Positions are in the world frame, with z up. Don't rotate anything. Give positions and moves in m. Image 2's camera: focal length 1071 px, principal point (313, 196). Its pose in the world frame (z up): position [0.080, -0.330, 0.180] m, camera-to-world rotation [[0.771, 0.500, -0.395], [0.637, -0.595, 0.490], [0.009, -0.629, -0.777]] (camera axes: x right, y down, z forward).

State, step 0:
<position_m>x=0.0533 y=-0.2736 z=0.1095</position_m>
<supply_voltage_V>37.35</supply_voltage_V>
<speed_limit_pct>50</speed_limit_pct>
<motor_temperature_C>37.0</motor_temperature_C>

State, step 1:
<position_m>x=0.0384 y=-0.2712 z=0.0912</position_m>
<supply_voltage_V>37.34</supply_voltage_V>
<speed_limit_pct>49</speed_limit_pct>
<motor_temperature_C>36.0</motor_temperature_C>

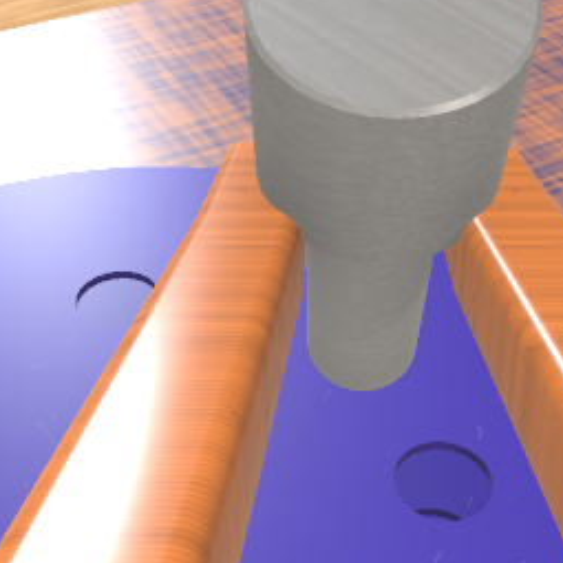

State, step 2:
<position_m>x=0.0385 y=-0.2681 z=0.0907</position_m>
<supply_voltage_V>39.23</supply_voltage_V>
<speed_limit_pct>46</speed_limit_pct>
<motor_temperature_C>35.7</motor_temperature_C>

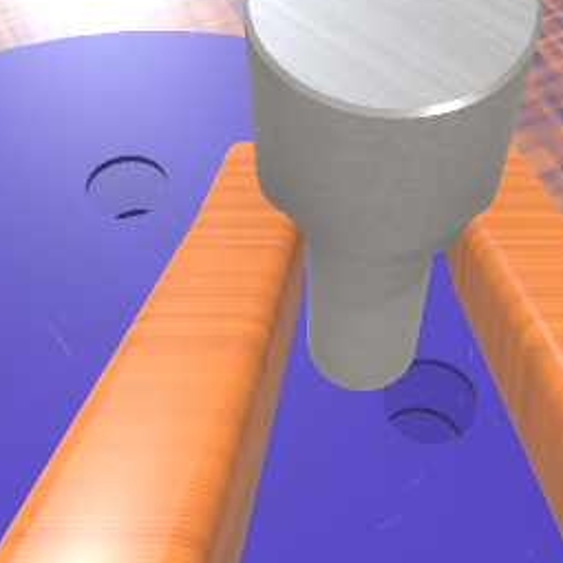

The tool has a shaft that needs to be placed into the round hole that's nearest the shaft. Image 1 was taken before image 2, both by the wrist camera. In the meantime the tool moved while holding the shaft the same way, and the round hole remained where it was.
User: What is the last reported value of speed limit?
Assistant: 46%

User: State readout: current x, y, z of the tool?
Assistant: x=0.0385 y=-0.2681 z=0.0907

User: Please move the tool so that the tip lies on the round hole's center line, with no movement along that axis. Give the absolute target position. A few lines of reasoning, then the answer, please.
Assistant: Now at x=0.0385 y=-0.2681 z=0.0907
Move by x=0.0054 y=0.0123 z=0.0000
x: 0.0385 + 0.0054 = 0.0439
y: -0.2681 + 0.0123 = -0.2558
z: 0.0907 + 0.0000 = 0.0907
Answer: x=0.0439 y=-0.2558 z=0.0907

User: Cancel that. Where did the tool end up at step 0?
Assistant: x=0.0533 y=-0.2736 z=0.1095
